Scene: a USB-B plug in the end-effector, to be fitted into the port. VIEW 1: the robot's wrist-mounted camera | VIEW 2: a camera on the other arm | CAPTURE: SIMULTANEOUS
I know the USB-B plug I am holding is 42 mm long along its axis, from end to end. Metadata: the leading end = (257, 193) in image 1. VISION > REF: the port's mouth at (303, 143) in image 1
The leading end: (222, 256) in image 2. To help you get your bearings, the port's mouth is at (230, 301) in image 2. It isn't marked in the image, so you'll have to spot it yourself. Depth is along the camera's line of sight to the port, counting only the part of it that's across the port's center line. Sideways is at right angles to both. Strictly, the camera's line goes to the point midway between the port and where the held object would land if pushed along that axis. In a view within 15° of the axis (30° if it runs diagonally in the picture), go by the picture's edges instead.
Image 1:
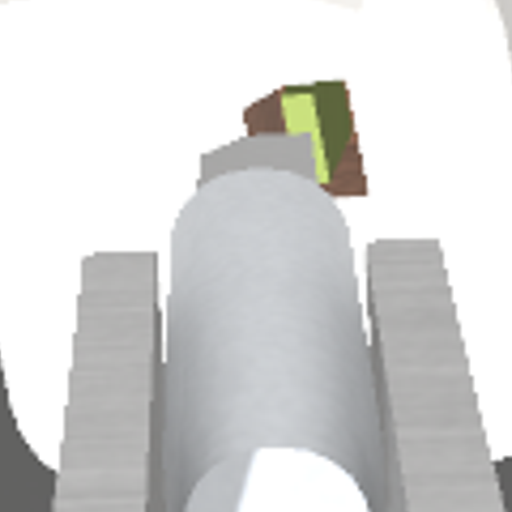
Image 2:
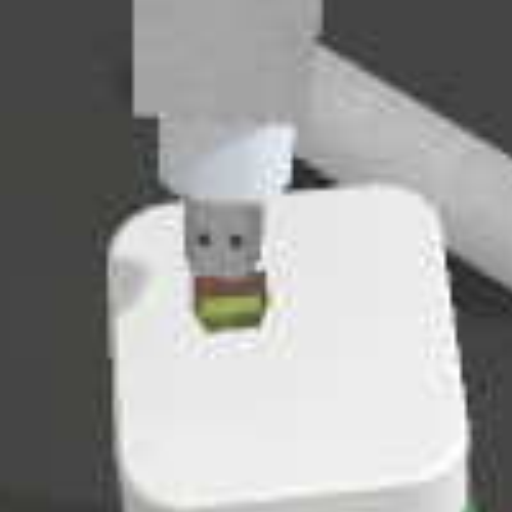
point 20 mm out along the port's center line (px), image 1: (249, 250)
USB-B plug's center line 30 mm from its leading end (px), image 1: (271, 427)
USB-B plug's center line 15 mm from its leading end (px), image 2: (225, 149)
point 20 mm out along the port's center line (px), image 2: (219, 191)
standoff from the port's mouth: 10 mm
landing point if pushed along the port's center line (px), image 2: (228, 311)
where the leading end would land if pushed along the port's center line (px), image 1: (284, 141)
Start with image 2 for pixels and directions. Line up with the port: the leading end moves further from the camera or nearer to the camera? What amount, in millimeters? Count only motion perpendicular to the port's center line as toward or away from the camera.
further, 1 mm
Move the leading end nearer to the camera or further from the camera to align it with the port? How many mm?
further, 1 mm
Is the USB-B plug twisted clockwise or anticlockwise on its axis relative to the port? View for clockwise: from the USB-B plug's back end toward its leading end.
clockwise
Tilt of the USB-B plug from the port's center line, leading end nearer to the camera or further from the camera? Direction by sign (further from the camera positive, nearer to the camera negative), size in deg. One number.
-11
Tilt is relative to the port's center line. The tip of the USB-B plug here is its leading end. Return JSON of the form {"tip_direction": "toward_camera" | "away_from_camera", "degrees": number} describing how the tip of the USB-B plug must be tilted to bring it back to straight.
{"tip_direction": "away_from_camera", "degrees": 11}
